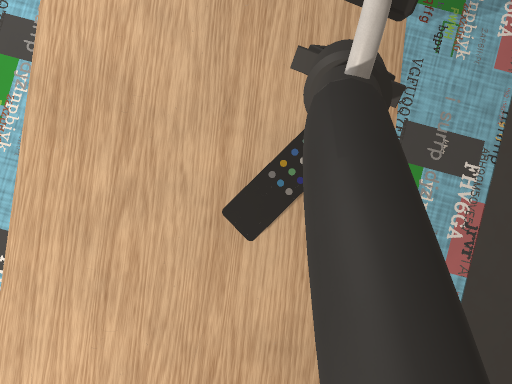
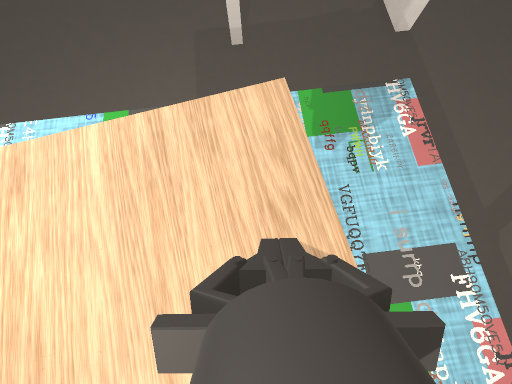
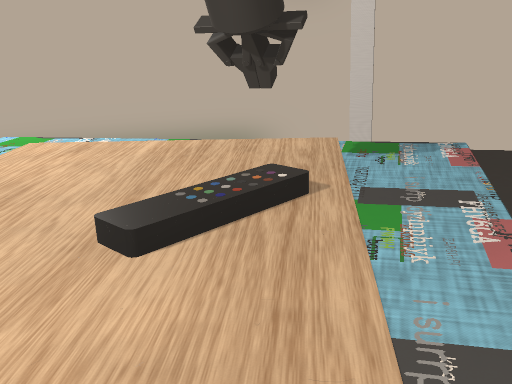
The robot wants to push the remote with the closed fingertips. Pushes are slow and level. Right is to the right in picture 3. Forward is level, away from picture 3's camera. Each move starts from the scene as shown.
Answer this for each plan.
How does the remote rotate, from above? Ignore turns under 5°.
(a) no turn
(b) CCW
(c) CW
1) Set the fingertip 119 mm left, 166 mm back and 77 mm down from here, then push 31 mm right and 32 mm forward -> a
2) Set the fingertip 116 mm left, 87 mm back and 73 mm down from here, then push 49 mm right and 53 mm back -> b
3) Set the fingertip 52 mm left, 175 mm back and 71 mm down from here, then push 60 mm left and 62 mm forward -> c
